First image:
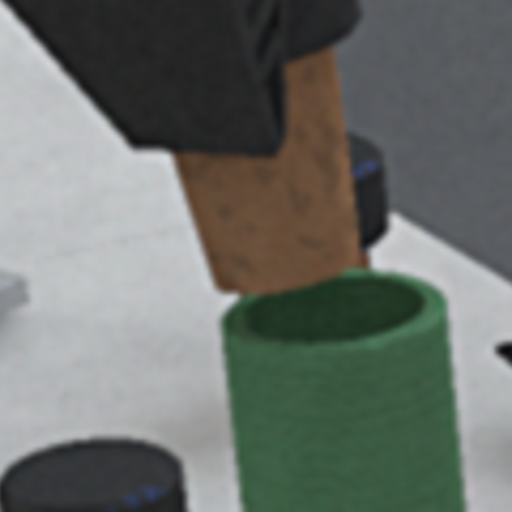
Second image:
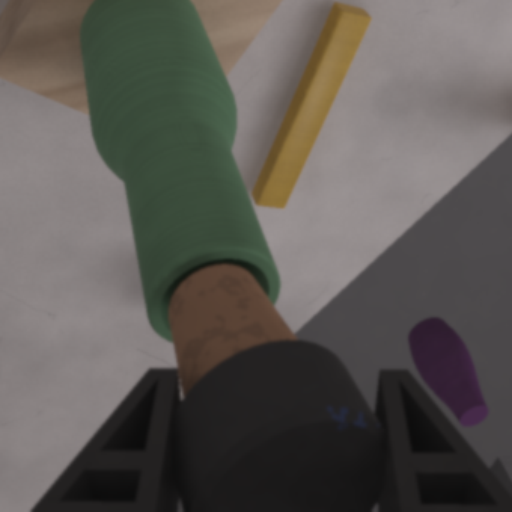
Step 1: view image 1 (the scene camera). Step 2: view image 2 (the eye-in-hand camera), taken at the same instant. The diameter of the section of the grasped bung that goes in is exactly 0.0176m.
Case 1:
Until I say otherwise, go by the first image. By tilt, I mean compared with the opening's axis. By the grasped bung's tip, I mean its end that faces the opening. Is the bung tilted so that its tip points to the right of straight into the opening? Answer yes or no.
yes
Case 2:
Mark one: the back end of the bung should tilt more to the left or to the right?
right
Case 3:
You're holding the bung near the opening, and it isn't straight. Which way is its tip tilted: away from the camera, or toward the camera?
toward
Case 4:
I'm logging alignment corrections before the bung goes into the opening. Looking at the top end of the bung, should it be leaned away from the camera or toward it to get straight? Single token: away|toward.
toward
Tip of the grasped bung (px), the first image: (287, 271)
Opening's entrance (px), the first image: (333, 309)
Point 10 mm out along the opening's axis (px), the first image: (323, 211)
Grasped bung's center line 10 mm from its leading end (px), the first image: (265, 171)
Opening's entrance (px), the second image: (215, 300)
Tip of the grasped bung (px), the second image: (214, 304)
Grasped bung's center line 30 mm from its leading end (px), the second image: (282, 466)
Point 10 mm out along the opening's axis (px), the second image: (229, 351)
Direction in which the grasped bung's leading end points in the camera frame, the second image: [-0.34, -0.35, 0.88]
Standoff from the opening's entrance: 0.0042 m
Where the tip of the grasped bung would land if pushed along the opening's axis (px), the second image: (209, 284)
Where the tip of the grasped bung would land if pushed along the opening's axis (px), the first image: (291, 311)
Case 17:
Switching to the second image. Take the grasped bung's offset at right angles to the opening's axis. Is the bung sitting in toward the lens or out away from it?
in
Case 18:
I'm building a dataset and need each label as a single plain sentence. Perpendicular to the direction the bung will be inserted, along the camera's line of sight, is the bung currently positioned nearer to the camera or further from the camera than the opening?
It is positioned nearer to the camera.
